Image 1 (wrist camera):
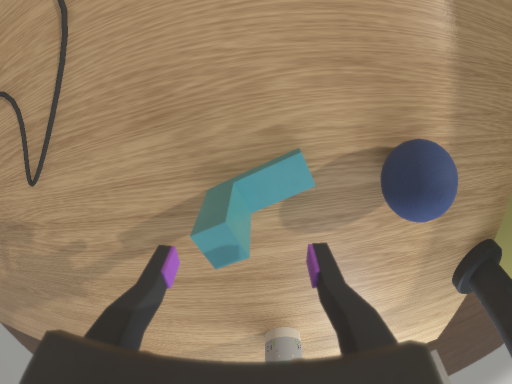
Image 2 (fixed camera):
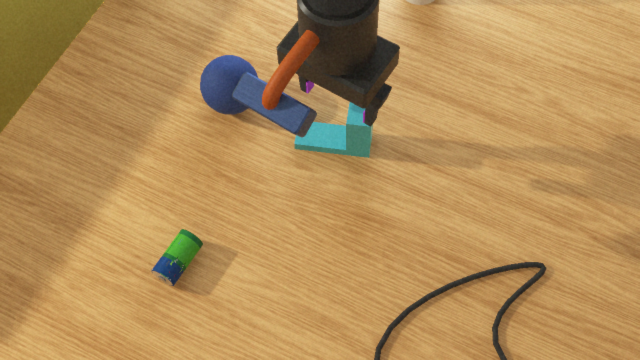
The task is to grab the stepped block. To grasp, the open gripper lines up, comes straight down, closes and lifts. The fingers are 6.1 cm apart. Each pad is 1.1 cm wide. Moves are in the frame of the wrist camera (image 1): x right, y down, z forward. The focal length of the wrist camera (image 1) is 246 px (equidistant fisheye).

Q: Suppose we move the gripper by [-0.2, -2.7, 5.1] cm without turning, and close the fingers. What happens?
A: A finger catches its edge, and pushes it aside.

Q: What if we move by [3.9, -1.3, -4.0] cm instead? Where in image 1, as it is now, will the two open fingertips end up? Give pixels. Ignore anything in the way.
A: [262, 247] and [433, 233]

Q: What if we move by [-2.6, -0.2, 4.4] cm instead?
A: [161, 232] and [251, 232]

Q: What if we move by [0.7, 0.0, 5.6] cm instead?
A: [212, 234] and [300, 232]

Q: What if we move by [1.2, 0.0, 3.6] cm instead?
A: [214, 240] and [314, 237]
